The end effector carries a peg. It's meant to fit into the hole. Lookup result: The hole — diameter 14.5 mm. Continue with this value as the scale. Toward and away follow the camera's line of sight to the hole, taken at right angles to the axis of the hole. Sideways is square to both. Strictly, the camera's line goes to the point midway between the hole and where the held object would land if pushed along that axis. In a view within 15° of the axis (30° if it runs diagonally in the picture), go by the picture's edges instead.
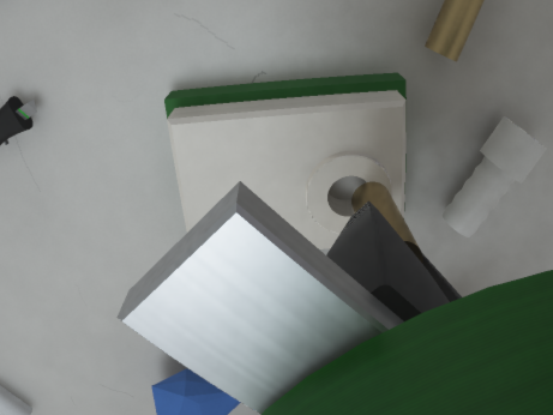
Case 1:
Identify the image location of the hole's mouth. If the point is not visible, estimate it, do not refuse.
(349, 196)
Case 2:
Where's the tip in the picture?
(370, 200)
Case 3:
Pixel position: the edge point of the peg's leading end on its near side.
(365, 183)
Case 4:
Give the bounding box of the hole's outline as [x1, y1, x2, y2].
[327, 175, 372, 216]
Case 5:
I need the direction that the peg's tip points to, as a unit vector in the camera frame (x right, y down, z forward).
[0.01, -0.33, 0.95]
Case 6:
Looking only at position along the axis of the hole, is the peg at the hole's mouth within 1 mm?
yes
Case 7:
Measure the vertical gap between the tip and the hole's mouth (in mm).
0.5 mm
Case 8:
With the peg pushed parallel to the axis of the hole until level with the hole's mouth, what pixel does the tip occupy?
(370, 199)
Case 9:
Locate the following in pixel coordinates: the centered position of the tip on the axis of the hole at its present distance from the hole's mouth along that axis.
(350, 197)
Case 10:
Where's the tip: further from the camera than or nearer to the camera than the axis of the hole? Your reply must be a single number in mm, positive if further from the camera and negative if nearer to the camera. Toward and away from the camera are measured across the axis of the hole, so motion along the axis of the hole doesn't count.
3.4
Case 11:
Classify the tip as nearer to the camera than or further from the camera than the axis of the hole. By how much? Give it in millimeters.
further, 3.4 mm
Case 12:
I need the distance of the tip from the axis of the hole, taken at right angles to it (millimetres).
6.9 mm
